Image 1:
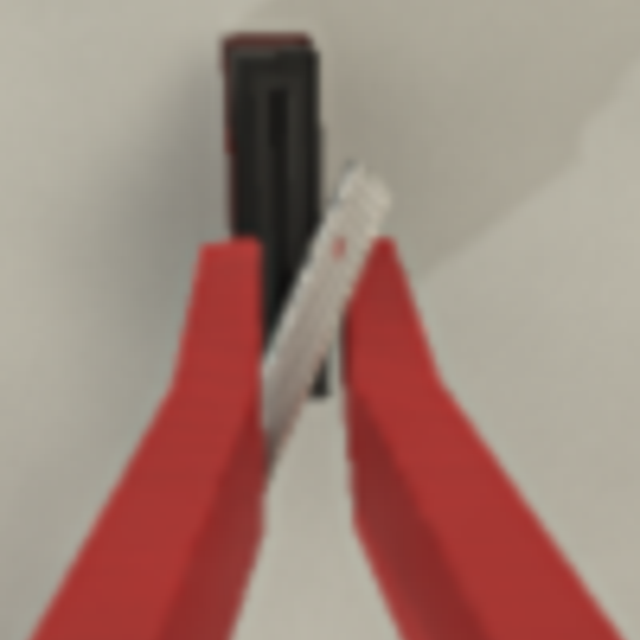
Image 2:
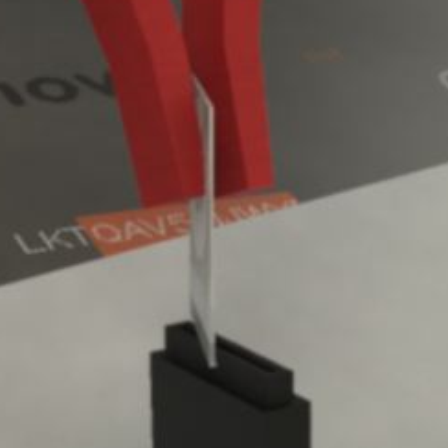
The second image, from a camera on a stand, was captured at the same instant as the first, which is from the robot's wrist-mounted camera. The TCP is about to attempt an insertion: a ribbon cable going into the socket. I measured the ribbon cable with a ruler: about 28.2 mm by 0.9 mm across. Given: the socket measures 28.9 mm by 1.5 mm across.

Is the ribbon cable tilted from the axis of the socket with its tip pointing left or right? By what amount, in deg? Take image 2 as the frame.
1° left

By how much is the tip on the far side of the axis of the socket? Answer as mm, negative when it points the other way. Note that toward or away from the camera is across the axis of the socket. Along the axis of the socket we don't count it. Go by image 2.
4.1

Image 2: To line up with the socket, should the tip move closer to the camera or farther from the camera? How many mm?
4.1 mm closer

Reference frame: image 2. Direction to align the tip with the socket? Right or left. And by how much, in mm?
4.1 mm right

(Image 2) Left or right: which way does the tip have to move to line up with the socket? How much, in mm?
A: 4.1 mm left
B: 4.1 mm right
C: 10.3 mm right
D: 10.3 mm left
B

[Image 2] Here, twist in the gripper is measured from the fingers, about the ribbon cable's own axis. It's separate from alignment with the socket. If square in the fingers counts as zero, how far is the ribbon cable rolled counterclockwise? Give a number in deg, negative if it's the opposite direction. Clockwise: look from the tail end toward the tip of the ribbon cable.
-25

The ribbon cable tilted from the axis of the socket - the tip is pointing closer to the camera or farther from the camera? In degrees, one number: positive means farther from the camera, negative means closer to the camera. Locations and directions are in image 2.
1

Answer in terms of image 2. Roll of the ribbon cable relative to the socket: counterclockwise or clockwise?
Clockwise

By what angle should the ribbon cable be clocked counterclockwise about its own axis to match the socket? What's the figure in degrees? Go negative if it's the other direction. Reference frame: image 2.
25
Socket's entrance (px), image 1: (283, 232)
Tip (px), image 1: (299, 287)
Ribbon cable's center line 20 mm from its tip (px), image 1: (308, 313)
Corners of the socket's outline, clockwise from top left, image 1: (271, 91), (286, 90), (296, 372), (281, 373)
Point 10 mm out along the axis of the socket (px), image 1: (288, 243)
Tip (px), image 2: (201, 338)
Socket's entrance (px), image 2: (226, 347)
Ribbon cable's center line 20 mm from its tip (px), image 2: (201, 224)
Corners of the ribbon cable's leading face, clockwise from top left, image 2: (189, 312), (195, 312), (215, 365), (209, 366)
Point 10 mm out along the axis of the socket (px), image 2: (225, 290)
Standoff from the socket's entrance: 0.4 mm
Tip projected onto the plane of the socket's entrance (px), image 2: (202, 340)
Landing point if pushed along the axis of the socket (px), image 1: (298, 286)
